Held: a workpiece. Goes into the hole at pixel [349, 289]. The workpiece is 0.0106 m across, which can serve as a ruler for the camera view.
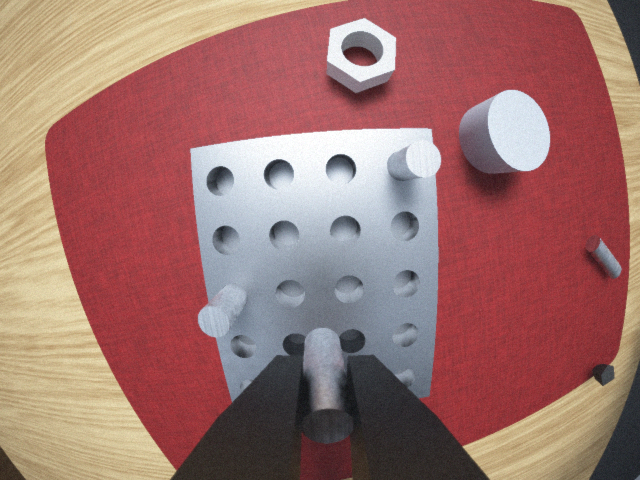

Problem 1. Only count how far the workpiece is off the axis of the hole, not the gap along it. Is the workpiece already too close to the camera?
No
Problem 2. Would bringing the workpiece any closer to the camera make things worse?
No
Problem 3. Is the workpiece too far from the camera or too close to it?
Too far from the camera, by 7.6 mm.
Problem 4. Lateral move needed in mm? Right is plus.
11.2 mm
